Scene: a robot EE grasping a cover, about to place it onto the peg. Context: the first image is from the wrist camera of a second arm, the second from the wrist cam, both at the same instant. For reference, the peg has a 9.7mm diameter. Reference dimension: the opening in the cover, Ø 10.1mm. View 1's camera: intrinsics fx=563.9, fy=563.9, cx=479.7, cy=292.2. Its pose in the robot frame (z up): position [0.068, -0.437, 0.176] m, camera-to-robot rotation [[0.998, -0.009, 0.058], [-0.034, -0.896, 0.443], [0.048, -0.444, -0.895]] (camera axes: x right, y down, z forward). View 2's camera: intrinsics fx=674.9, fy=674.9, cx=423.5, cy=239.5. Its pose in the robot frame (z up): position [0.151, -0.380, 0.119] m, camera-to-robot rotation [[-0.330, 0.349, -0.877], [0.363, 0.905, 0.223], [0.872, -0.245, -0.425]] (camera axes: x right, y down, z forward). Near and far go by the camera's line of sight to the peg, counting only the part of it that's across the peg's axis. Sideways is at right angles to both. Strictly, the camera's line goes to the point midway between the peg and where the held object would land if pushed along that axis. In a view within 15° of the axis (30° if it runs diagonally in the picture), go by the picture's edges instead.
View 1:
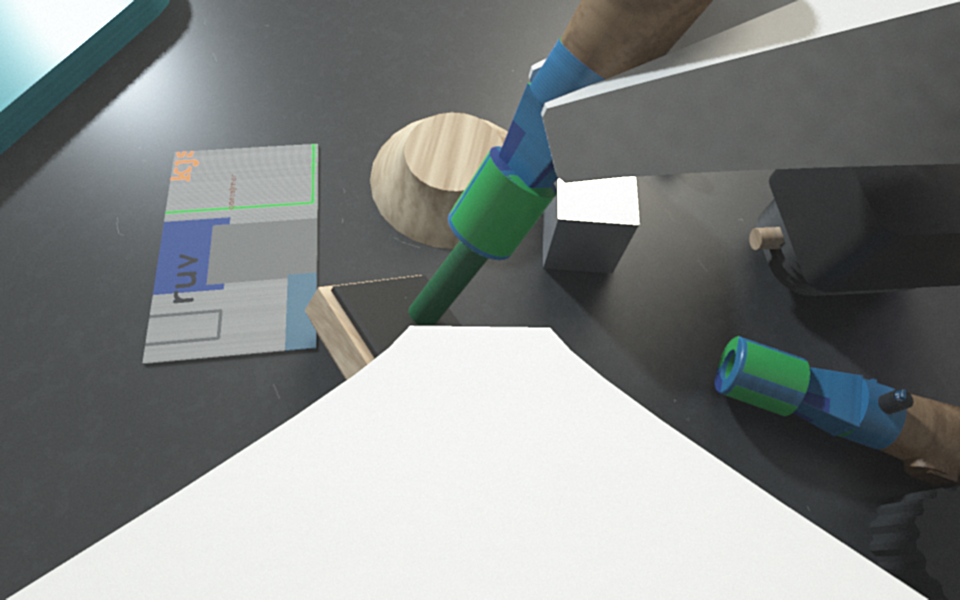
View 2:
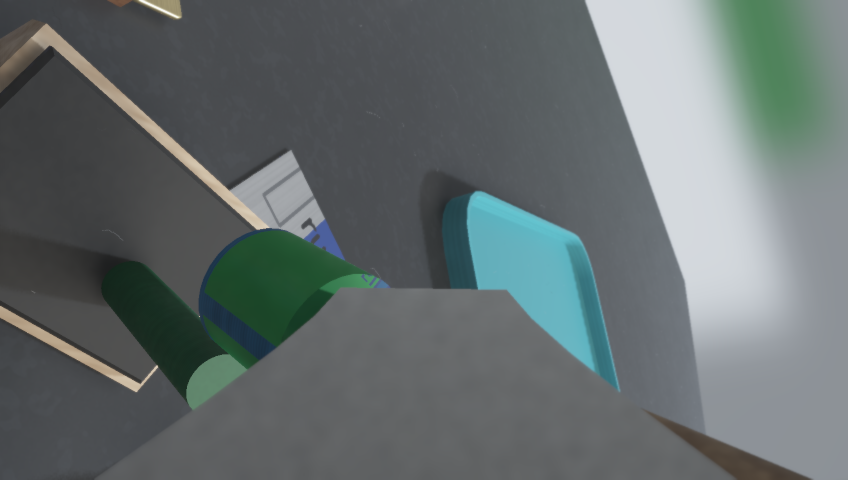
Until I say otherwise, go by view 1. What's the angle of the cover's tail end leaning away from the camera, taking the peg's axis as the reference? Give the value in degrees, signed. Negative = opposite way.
-1.2

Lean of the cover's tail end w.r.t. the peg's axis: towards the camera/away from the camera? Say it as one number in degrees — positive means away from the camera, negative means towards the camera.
-1.2

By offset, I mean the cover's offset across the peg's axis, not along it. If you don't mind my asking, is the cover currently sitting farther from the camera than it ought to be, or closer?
closer

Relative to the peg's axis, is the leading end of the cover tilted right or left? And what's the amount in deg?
2.8° right

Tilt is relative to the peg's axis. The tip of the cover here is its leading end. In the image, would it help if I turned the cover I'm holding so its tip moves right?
No
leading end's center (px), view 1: (480, 234)
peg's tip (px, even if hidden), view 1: (496, 220)
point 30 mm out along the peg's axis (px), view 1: (565, 133)
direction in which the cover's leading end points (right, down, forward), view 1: [-0.50, 0.68, 0.54]
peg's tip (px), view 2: (219, 385)
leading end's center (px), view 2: (260, 290)
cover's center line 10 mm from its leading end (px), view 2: (298, 316)
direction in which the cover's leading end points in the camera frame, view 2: [-0.67, -0.29, 0.68]
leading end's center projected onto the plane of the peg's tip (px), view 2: (256, 288)
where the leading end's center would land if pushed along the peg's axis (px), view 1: (478, 237)
